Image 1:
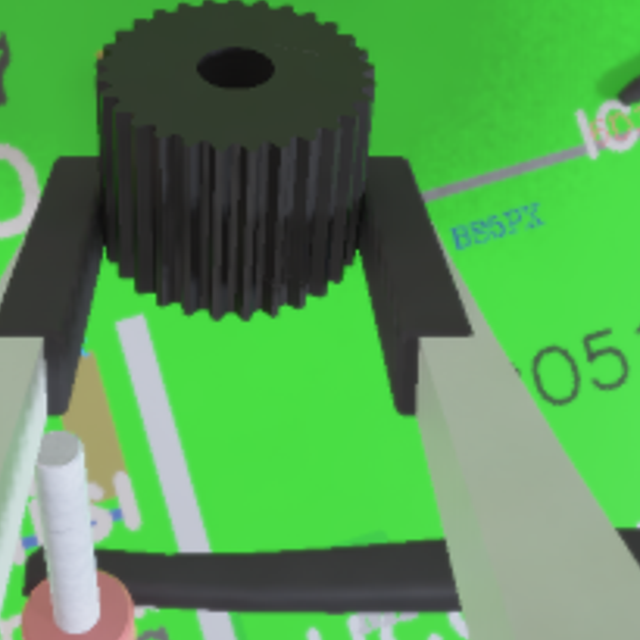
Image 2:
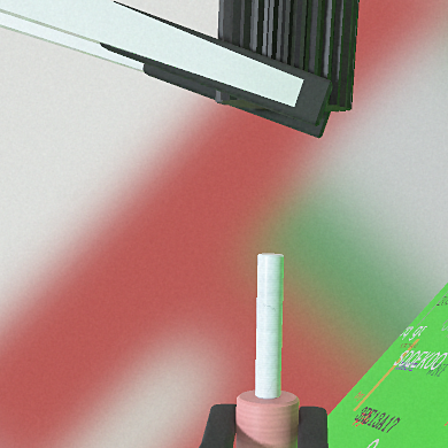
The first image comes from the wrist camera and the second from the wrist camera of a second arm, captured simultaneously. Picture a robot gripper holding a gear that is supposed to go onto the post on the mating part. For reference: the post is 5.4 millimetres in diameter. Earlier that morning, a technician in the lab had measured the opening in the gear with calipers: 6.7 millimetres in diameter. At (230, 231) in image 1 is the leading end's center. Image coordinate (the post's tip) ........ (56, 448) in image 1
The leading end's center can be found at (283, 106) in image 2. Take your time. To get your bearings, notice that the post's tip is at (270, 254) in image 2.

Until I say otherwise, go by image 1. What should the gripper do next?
Move the gear 18.5 mm left and 1.2 mm to the near side. Then push it straight on.
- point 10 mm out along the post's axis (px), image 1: (48, 383)
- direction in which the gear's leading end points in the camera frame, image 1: [-0.02, 0.83, 0.56]
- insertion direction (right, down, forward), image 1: [0.00, 0.81, 0.59]
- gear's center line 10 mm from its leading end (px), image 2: (286, 46)
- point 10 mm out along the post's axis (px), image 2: (271, 205)
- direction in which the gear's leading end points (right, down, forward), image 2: [-0.05, 0.97, 0.22]
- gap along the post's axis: 27.8 mm
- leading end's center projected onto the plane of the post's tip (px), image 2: (280, 262)
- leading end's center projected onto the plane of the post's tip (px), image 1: (230, 425)
